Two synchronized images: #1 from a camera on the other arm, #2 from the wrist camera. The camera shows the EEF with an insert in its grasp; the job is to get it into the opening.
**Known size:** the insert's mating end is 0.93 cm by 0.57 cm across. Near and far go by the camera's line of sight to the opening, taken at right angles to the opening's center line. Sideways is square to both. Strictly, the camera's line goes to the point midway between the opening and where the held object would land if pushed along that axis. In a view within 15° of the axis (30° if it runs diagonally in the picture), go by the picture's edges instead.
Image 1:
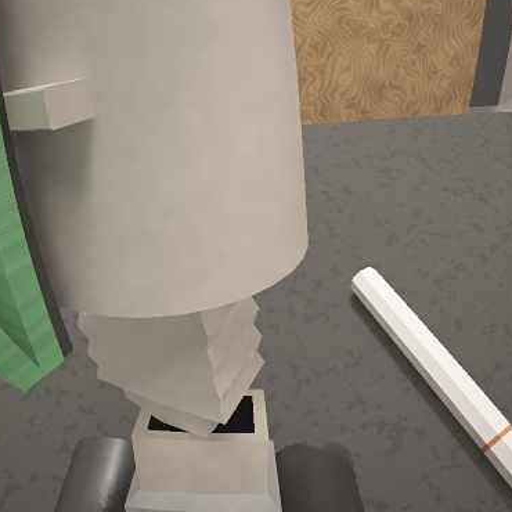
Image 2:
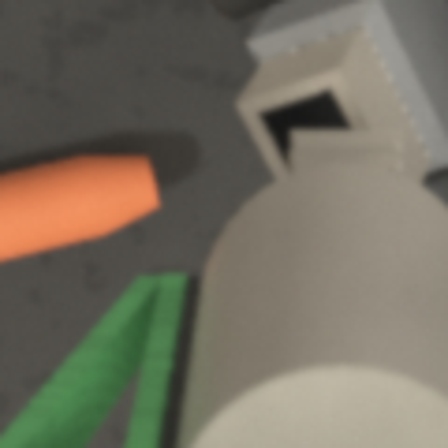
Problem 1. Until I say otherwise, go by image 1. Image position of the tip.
(191, 419)
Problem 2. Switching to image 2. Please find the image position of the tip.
(347, 163)
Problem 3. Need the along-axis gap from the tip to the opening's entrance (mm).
0.5 mm
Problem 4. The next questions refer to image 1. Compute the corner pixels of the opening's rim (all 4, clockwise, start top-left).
(157, 393), (252, 395), (254, 433), (146, 429)
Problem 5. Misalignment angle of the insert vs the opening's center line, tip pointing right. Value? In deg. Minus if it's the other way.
+8
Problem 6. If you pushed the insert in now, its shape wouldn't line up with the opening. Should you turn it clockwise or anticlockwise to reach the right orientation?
Turn it anticlockwise.
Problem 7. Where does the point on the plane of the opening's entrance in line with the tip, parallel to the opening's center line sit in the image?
(191, 423)
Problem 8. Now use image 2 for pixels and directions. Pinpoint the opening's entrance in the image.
(323, 156)
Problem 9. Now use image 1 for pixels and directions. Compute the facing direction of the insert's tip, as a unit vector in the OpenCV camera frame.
[0.11, 0.95, 0.29]
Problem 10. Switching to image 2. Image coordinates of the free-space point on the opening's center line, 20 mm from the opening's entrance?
(241, 307)
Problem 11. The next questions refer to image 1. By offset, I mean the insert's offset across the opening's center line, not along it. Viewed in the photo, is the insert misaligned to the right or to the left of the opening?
Left
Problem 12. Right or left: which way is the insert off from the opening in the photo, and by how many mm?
Left, 1.1 mm
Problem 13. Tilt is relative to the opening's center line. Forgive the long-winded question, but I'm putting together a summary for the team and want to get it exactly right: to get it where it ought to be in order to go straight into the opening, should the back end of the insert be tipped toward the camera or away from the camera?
Away
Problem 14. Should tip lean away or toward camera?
toward
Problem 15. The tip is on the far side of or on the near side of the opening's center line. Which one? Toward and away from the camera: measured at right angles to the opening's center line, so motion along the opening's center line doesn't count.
near side
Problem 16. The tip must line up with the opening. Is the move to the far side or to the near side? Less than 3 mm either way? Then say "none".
none
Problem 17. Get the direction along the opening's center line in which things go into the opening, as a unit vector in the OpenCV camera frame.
[0.00, 1.00, 0.07]
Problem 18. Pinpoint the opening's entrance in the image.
(202, 413)
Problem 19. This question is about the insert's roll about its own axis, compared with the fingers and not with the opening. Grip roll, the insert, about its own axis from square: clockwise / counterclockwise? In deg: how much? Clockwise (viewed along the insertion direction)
0°
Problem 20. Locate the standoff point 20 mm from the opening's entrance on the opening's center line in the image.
(197, 219)
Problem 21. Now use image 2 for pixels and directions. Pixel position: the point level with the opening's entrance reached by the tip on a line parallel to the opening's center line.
(348, 160)
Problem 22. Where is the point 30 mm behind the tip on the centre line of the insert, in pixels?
(344, 424)
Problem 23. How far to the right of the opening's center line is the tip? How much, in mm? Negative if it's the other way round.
+1.9
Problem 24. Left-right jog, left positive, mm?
1.9 mm
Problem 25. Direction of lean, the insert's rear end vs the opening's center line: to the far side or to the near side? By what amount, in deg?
near side, 6°
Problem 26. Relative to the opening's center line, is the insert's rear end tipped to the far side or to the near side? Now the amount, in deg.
near side, 6°
